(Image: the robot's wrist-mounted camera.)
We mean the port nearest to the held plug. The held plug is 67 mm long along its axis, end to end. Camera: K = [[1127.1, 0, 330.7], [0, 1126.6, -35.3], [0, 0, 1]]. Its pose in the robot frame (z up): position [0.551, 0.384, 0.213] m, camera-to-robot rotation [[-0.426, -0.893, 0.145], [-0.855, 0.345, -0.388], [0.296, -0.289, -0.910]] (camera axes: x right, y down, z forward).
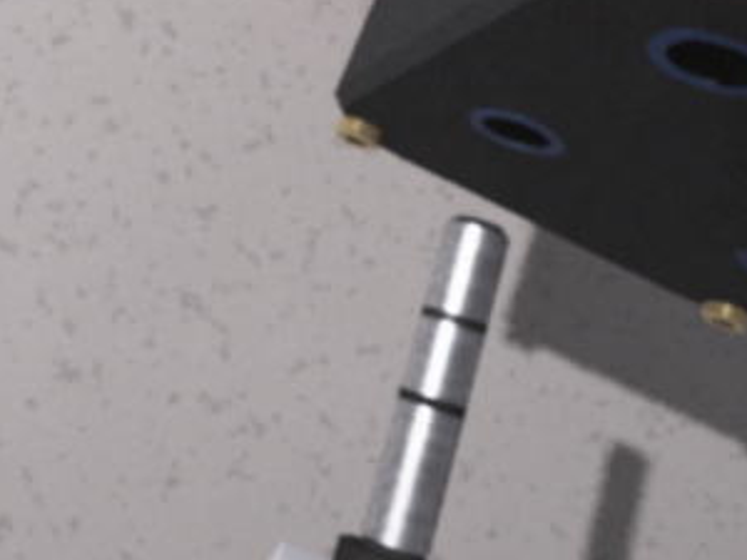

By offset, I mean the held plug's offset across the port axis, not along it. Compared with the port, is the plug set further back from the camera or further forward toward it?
Further back
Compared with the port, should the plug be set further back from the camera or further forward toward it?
Further forward
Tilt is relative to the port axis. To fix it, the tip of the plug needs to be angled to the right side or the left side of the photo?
It needs to be angled to the right side.
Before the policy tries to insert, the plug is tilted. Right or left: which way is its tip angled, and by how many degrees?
Left, 4 degrees
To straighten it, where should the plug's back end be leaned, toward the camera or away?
It should be leaned toward the camera.
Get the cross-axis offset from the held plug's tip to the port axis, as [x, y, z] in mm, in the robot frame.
[0.2, 0.2, 2.0]
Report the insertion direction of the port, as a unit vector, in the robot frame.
[0.65, -0.76, 0.00]
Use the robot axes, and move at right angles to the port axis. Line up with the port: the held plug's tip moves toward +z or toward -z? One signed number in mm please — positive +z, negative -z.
2.0
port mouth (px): (516, 132)
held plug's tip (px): (480, 221)
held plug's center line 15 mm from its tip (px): (438, 380)
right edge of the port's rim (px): (551, 145)
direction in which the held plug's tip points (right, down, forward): [0.30, -0.90, 0.31]
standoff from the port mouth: 9.0 mm
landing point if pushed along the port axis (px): (509, 137)
